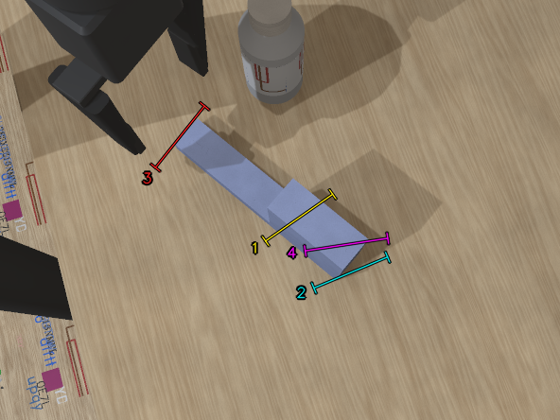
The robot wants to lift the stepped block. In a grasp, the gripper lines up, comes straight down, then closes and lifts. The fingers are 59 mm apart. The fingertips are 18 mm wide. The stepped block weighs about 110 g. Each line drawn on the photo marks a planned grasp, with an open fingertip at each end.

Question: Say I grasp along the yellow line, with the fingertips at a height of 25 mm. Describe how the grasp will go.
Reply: It's held firmly, and lifts cleanly.
